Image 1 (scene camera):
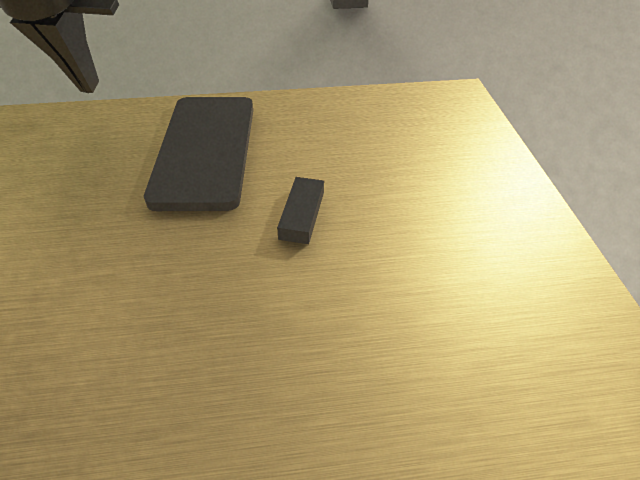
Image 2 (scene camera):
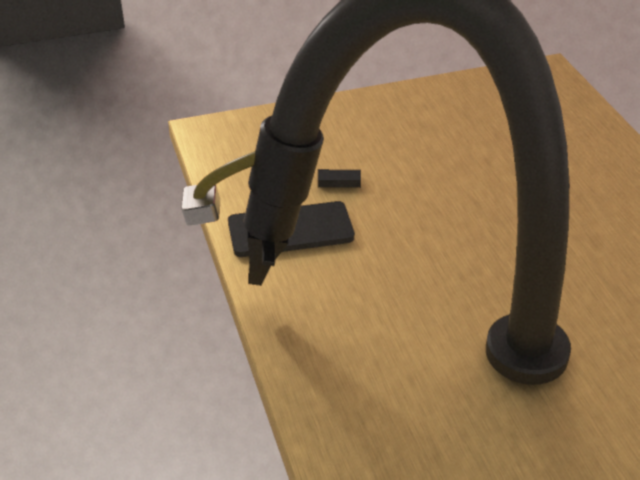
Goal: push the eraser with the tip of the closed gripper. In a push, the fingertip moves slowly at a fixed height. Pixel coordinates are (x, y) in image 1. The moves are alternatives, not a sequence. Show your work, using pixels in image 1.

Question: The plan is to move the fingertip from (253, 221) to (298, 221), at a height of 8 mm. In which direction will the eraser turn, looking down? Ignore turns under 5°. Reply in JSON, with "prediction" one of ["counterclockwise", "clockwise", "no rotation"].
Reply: Center of mass: (302, 208)
Looking along the push, its line passes 14 mm right of the center of mass.
Pushing on the right turns it counterclockwise.
Answer: {"prediction": "counterclockwise"}

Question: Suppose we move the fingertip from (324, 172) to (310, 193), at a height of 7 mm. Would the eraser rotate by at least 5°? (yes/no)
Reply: Center of mass: (302, 208)
Looking along the push, its line passes 1 mm right of the center of mass.
That leaves almost no lever to turn it.
Answer: no

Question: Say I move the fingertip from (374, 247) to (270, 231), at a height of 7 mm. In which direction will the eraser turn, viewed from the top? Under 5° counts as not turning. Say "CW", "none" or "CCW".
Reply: Center of mass: (302, 208)
Looking along the push, its line passes 29 mm left of the center of mass.
Pushing on the left turns it clockwise.
Answer: CW

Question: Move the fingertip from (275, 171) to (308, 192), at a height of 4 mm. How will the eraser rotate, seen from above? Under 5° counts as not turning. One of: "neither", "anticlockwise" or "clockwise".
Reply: Center of mass: (302, 208)
Looking along the push, its line passes 18 mm left of the center of mass.
Pushing on the left turns it clockwise.
Answer: clockwise

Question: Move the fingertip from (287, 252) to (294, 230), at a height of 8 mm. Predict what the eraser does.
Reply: Center of mass: (302, 208)
The line of the push goes through the center of mass.
That leaves almost no lever to turn it.
Answer: It slides along with almost no turn.
